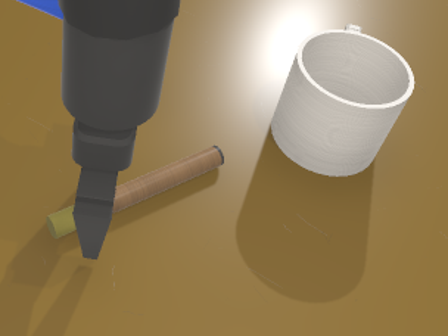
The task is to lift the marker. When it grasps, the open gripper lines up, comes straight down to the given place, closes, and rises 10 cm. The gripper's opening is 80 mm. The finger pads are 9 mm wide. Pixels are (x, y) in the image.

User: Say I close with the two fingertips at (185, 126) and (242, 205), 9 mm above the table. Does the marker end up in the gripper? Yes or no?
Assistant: Yes
